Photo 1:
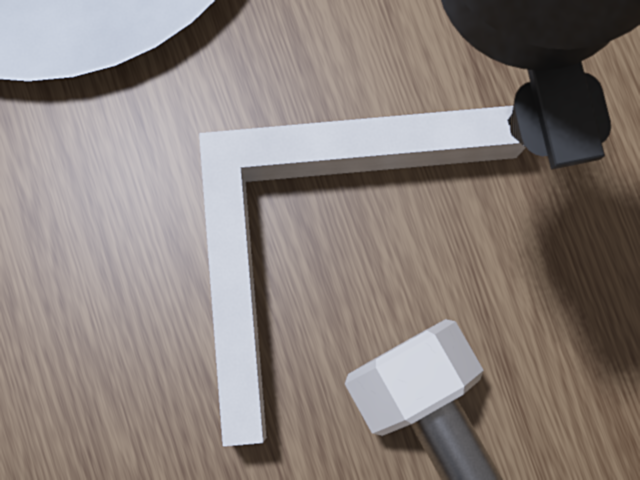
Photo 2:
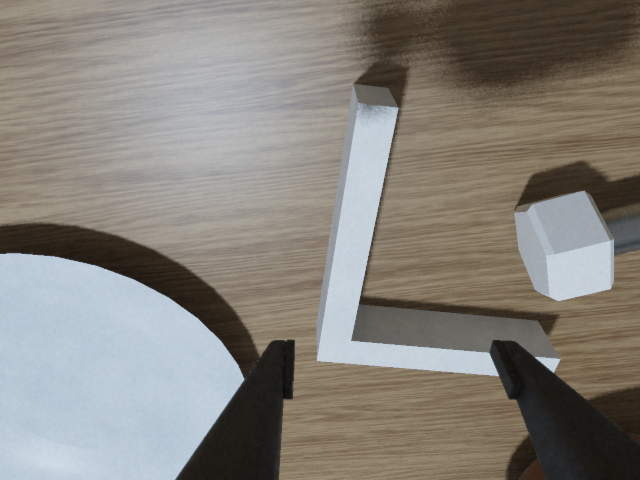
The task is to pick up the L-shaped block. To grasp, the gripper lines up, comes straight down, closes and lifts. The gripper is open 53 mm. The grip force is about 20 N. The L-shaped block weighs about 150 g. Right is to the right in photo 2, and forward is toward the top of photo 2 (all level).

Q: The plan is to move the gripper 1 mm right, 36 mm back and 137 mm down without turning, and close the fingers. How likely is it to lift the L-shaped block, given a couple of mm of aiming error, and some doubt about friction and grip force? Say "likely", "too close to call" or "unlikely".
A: likely
